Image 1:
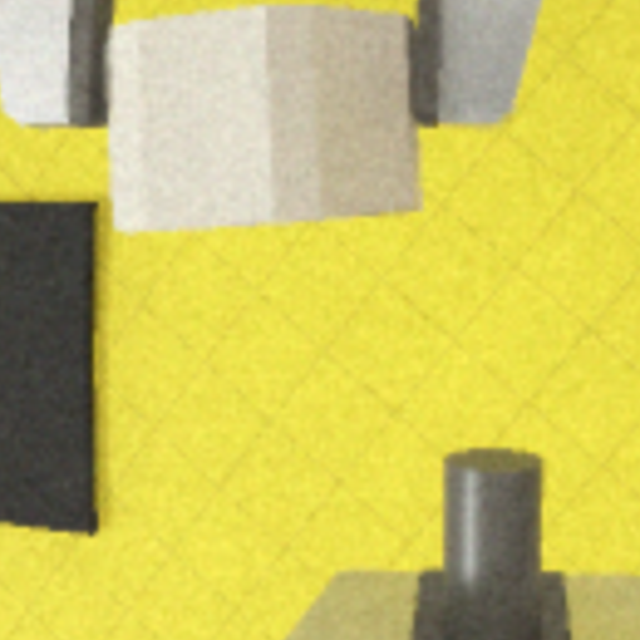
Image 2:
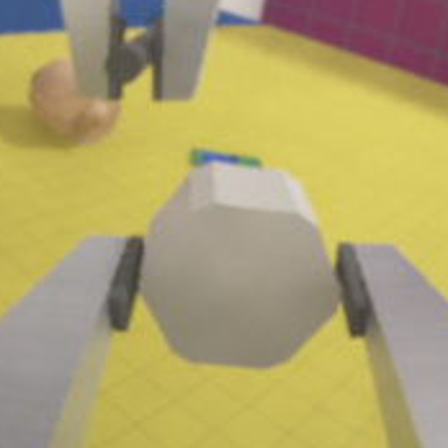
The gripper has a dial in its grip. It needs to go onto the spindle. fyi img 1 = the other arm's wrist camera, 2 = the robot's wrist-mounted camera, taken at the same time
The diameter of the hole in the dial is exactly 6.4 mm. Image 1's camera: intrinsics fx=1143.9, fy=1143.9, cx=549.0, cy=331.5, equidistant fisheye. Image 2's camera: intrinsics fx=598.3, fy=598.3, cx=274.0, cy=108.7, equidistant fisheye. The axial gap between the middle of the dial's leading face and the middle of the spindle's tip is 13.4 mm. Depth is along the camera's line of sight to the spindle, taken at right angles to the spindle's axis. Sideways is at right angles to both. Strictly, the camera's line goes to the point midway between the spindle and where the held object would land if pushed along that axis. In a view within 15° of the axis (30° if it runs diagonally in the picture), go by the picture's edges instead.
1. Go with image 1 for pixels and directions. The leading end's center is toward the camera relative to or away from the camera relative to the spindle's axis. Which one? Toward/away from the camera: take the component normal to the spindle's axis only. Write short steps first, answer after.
Image 1: leading end at [264, 220], spindle at [493, 459]
Image 2: leading end at [235, 240], spindle at [123, 66]
Let g be the gap along the axis, d the offset away from image 1's camera, and s the offset to the right in image 1
s ≈ -16.1 mm
In image 1 it looks 18.6 mm out along the axis: 0.97 g + 0.24 d + 0.03 s = 18.6
In image 2 it looks 30.0 mm across the axis (down is positive): 0.84 d - 0.54 s = 30.0
Solving: g = 13.4 mm, d = 25.4 mm
Answer: away
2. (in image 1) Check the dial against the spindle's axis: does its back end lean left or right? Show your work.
Leading end at [264, 220]
10 mm back along its center line: [257, 96]
If it were straight, that would be at [266, 96]
The difference has a component of 8.8 px left
At about 12.28 px/mm, that's 8.8 / 12.28 = 0.7 mm
Its back end leans asin(0.7 / 10) = 4° that way, so its leading end points right
Answer: left
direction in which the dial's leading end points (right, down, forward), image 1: [0.04, 0.99, 0.14]
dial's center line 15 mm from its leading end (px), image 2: [241, 292]
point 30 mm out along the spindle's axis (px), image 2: [69, 110]
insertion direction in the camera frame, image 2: [-0.04, -0.24, 0.97]
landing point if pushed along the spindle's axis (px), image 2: [236, 205]
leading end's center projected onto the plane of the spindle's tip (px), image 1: [264, 383]
